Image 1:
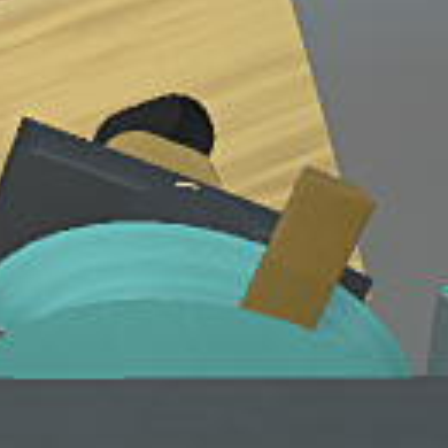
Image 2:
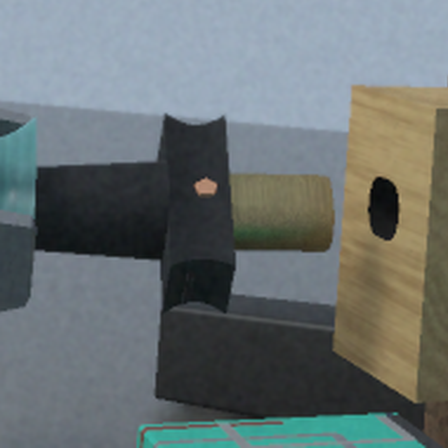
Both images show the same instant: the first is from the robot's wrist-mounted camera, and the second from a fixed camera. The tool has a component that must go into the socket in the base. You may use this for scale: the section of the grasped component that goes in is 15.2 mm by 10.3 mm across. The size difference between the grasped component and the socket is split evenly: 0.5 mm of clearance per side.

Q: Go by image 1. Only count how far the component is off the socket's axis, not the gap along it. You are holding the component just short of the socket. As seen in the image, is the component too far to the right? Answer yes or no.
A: No

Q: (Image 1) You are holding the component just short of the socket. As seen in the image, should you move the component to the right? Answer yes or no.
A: Yes

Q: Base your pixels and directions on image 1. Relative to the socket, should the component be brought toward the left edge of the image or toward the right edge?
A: It should be brought toward the right edge.

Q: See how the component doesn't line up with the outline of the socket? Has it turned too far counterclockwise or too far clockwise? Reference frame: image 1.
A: clockwise

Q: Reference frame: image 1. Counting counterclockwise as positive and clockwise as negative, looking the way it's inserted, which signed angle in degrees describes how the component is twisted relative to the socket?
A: -39.4°

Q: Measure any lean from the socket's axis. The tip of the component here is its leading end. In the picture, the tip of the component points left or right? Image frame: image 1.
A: right

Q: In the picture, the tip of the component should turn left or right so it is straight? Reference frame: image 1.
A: left

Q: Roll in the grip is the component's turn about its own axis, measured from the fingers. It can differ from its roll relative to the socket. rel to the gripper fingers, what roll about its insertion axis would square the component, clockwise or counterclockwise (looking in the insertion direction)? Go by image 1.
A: counterclockwise

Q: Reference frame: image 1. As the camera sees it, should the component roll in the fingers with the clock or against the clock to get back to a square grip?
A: against the clock

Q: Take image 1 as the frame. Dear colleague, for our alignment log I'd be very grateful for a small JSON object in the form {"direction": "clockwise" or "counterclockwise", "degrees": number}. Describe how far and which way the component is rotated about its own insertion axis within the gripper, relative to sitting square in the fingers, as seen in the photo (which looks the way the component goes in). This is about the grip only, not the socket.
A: {"direction": "clockwise", "degrees": 20.8}

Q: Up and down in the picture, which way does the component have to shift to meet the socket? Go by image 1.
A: Up

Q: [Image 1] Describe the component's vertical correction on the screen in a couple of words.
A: Move it up

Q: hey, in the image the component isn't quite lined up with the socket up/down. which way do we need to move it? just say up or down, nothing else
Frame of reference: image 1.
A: up

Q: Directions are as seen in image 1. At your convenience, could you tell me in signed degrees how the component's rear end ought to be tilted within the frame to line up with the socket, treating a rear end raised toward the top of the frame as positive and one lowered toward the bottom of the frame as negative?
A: +3.1°

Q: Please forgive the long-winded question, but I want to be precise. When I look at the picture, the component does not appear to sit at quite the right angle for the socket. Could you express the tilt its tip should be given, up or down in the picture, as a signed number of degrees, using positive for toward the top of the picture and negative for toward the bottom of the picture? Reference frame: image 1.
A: -3.1°
